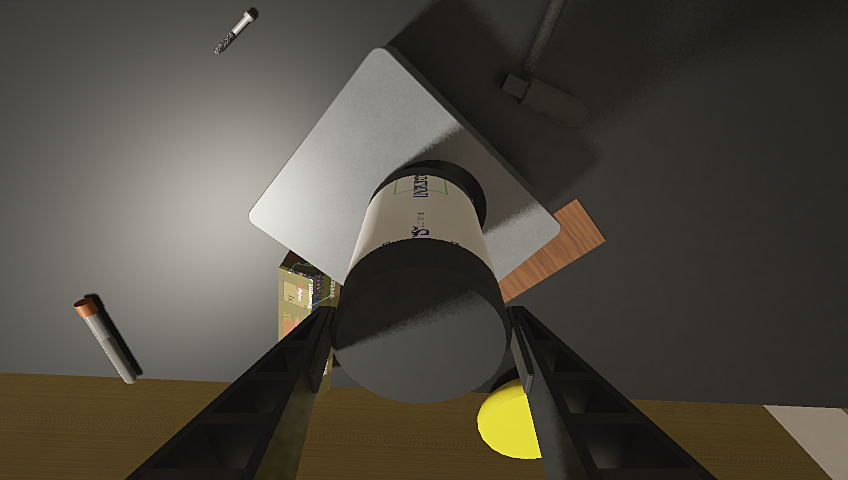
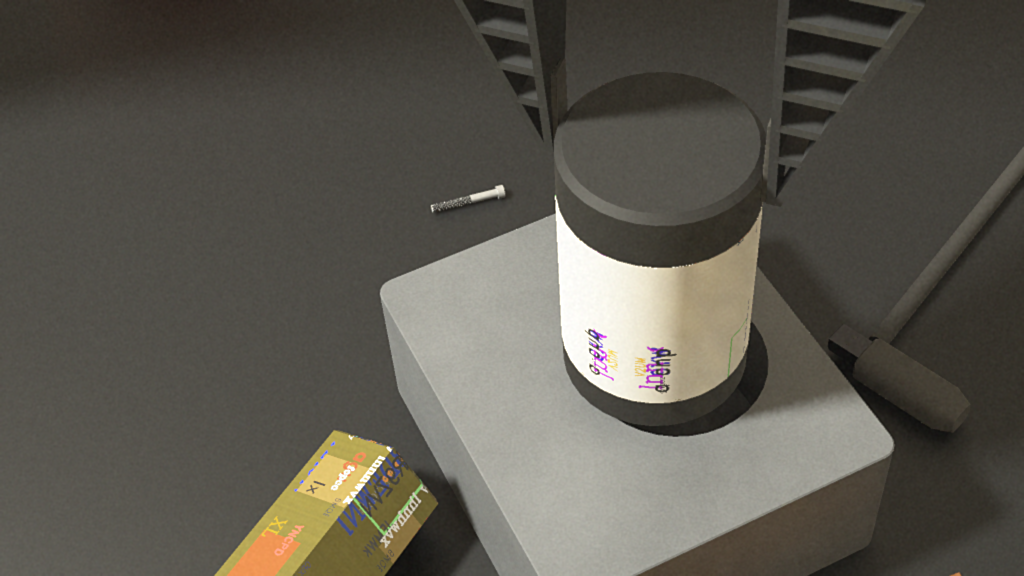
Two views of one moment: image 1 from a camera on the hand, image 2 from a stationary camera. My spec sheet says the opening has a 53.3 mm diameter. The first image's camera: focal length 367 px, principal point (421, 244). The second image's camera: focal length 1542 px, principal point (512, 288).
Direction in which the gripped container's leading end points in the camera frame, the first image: [0.00, -0.49, 0.87]
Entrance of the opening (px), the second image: (674, 359)
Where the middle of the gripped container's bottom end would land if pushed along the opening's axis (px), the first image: (421, 215)
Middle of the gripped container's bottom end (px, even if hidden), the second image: (654, 354)

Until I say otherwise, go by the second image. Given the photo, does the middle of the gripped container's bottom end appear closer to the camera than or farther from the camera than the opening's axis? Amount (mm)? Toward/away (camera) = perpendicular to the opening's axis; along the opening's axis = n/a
0.0 mm
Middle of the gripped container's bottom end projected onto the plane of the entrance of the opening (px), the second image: (654, 358)
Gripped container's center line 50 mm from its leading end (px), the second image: (657, 239)

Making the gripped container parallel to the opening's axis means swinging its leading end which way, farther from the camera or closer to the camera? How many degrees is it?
0 degrees
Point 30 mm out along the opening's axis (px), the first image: (434, 242)
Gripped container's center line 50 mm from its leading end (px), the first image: (421, 274)
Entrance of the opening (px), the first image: (432, 212)
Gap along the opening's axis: 2.0 mm
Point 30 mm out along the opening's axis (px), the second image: (677, 293)

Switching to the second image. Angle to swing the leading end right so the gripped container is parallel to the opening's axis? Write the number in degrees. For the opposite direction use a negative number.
0
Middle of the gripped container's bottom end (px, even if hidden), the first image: (421, 217)

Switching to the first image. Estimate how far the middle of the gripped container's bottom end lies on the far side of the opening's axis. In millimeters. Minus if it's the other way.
1.4

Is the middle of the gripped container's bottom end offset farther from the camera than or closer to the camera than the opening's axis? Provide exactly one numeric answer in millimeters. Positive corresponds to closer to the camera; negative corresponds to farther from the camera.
-1.4
